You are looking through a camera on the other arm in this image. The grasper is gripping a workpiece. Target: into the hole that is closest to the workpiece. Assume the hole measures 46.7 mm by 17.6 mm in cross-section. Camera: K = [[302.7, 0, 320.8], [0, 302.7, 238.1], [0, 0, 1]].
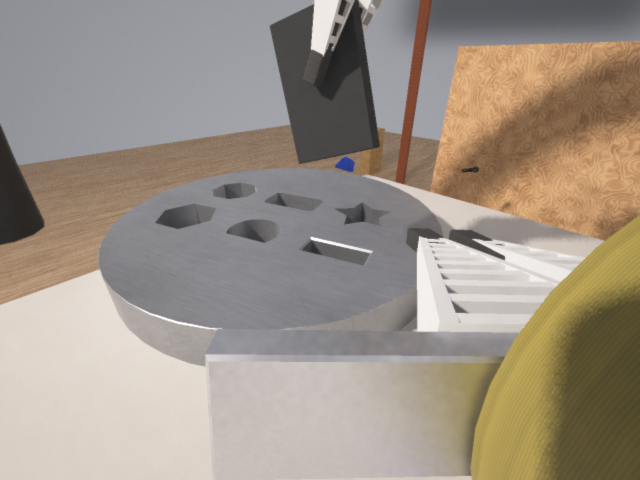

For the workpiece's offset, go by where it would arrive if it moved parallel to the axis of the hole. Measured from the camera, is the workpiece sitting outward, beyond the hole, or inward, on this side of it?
Inward
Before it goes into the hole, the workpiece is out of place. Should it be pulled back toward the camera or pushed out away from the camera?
Pushed out
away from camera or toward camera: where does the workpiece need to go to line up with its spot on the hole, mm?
away from camera, 18.5 mm
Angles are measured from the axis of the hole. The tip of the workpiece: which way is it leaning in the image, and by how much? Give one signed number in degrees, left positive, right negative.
-13°
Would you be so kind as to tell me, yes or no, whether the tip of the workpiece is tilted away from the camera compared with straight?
No
